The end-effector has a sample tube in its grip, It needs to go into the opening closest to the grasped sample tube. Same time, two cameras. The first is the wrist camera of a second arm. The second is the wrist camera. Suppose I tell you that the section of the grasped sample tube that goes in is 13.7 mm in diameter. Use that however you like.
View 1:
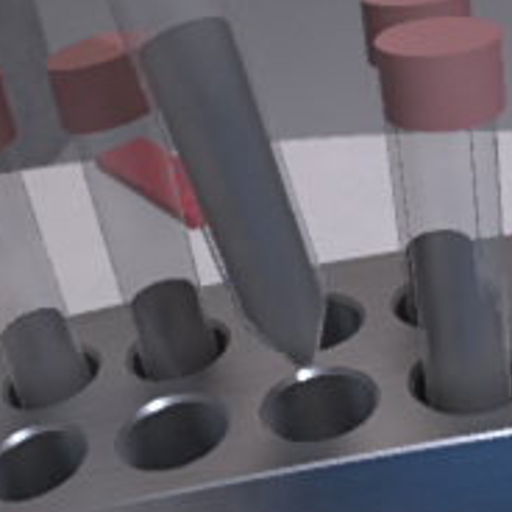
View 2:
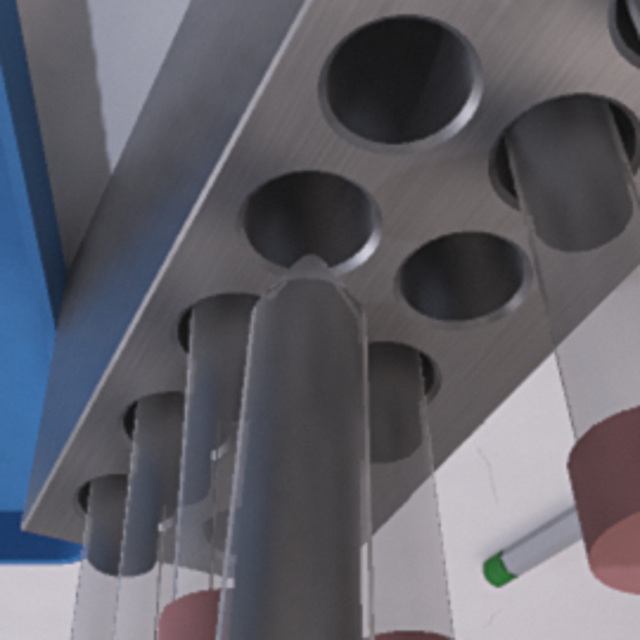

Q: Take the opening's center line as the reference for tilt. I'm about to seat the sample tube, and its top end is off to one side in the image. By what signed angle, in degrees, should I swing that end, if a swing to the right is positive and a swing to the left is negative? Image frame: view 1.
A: 7°

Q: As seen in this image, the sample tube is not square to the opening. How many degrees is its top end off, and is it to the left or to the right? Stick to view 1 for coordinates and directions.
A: 7 degrees, to the left

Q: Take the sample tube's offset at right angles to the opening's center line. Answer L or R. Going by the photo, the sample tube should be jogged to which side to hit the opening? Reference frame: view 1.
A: R

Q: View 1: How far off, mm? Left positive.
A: 0.8 mm

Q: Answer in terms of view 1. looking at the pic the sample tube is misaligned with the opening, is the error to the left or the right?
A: to the left

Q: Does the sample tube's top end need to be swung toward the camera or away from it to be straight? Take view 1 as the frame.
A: The top end needs to be swung away from the camera.

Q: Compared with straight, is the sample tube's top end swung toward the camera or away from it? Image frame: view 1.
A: The top end is swung toward the camera.
